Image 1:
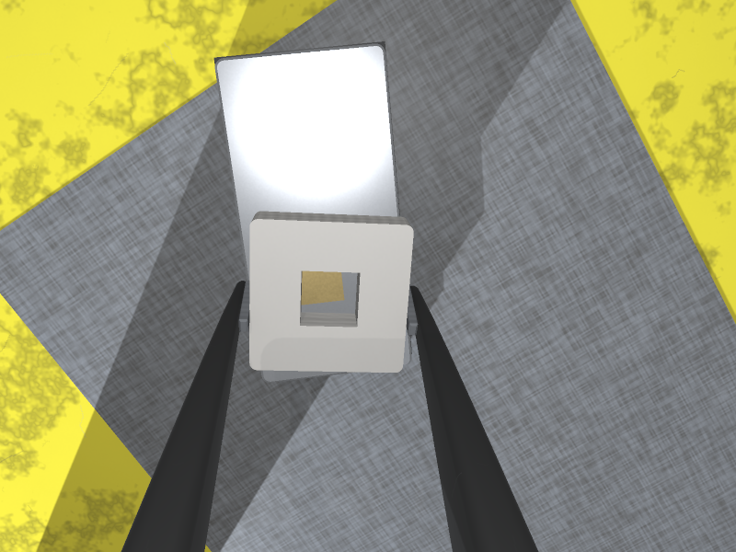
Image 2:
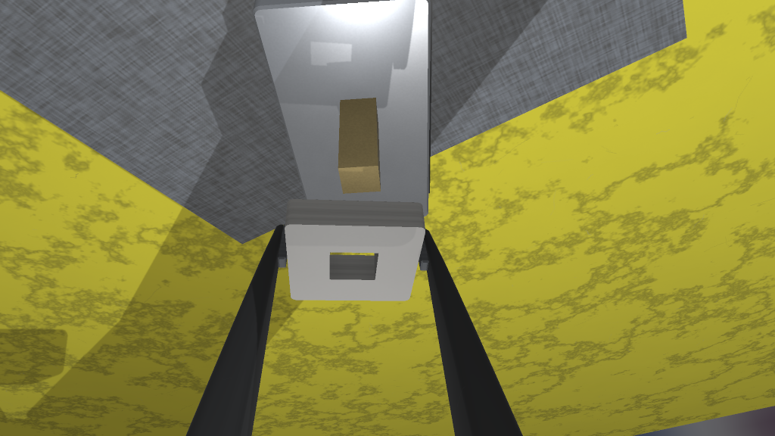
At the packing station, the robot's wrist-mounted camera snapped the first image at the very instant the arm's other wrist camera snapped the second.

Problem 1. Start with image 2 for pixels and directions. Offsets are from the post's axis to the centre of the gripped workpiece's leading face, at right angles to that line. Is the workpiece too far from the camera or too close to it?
Too far from the camera, by 4 mm.
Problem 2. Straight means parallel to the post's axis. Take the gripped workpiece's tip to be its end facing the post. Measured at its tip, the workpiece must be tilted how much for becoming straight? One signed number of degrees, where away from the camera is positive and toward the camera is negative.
-3°
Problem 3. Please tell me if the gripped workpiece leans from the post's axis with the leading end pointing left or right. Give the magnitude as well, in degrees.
Left, 1°
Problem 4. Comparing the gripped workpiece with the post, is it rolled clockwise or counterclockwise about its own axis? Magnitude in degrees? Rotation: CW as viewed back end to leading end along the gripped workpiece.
Clockwise, 9°
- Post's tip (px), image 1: (320, 281)
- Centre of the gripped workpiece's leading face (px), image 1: (329, 287)
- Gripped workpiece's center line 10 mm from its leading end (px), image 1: (329, 299)
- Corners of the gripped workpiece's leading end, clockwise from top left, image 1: (253, 210), (408, 216), (398, 357), (253, 354)
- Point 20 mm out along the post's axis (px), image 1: (320, 299)
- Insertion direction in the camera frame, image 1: [-0.08, -0.24, 0.97]
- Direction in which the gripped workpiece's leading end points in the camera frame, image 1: [-0.07, -0.30, 0.95]
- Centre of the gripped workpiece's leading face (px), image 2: (353, 241)
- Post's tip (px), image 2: (360, 180)
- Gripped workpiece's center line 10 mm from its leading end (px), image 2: (353, 266)
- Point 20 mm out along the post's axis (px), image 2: (360, 225)
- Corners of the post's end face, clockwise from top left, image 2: (338, 168), (378, 165), (380, 191), (343, 193)
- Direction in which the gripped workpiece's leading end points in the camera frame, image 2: [-0.05, -0.76, 0.64]
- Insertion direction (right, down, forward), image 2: [-0.03, -0.80, 0.60]
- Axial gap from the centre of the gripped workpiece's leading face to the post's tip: 23 mm
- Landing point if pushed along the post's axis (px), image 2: (353, 188)
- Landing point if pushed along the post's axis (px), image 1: (327, 267)
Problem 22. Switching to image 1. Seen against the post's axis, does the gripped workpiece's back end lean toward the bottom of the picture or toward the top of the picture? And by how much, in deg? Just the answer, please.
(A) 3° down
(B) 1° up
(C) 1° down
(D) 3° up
A
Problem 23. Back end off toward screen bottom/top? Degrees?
Toward screen bottom, 3°
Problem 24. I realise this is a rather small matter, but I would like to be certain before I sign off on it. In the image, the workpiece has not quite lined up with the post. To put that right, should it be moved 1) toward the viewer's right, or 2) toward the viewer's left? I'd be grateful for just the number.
2
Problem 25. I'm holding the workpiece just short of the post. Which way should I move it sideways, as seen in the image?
Left.
